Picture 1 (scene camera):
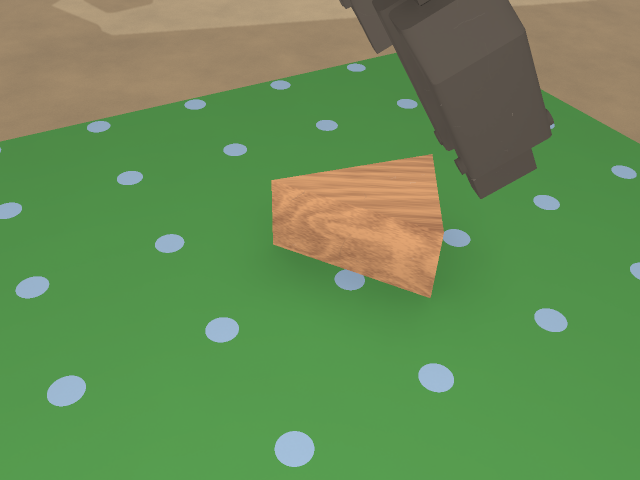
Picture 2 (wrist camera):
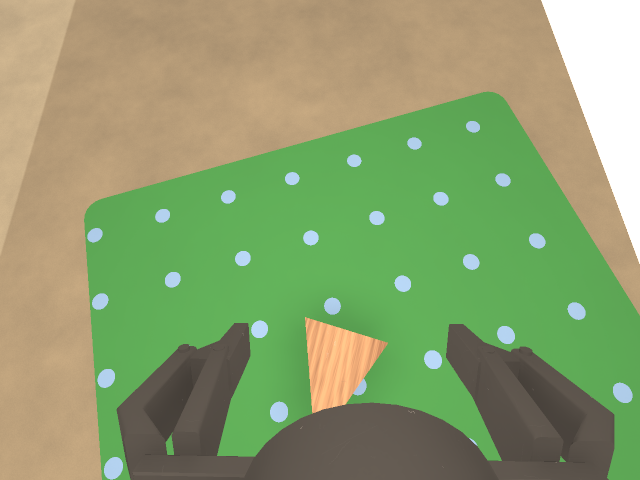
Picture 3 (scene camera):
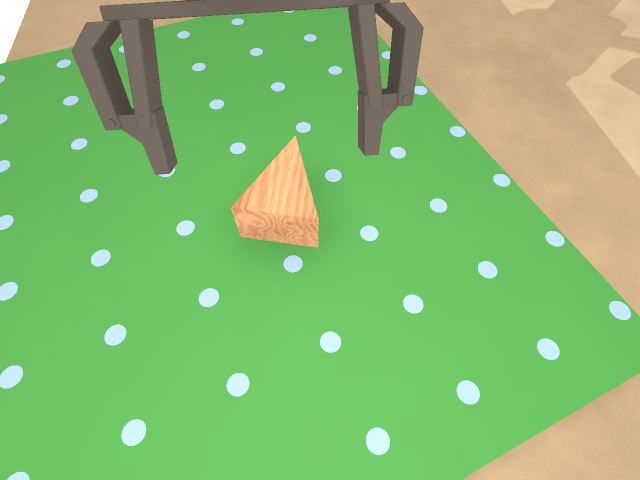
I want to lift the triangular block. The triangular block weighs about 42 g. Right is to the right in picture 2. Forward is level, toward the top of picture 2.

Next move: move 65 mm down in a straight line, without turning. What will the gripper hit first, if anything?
Nothing
